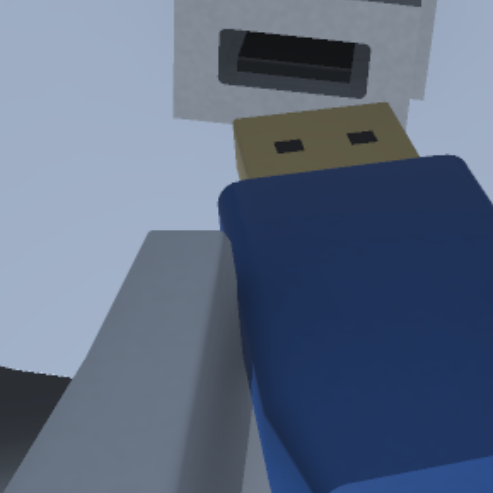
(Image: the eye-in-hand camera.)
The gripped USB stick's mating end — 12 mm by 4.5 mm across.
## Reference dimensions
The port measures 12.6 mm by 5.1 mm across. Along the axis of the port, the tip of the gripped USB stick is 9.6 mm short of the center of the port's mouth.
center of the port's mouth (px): (293, 64)
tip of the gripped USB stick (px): (312, 135)
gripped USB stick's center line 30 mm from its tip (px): (416, 382)
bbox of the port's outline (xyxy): [217, 27, 371, 99]
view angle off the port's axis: 25°
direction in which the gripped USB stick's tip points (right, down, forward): [-0.26, -0.47, 0.85]
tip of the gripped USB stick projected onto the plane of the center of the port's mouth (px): (322, 82)
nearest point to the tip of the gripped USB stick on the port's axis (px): (281, 115)
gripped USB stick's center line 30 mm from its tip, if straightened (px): (263, 401)

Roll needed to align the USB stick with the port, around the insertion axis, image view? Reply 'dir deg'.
cw 7

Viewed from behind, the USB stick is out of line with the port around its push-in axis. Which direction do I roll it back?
Clockwise

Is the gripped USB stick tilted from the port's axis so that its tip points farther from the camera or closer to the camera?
farther

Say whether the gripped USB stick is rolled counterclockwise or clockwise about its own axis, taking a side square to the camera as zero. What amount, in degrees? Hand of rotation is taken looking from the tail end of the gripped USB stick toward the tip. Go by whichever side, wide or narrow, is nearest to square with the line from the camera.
clockwise, 18°

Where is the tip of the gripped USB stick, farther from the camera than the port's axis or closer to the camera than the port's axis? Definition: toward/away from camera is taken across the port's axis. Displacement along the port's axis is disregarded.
farther

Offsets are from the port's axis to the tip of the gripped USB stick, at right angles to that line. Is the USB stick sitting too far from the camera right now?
Yes

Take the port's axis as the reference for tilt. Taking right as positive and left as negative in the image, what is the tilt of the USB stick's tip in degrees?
-15°

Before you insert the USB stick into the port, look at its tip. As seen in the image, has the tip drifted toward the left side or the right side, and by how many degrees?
The left side, 15 degrees
